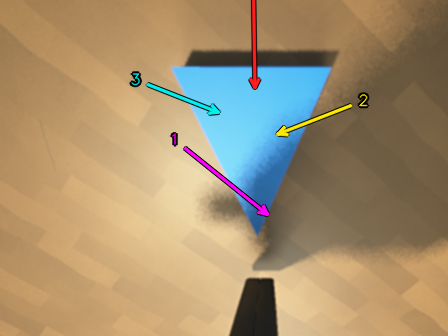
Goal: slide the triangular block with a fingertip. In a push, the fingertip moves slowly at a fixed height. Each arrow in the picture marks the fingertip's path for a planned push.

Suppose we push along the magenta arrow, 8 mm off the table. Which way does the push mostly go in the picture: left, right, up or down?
right

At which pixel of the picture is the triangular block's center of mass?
(255, 129)

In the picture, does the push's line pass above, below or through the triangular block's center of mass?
Below it

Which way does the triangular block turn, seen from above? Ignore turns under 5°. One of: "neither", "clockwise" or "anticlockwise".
anticlockwise
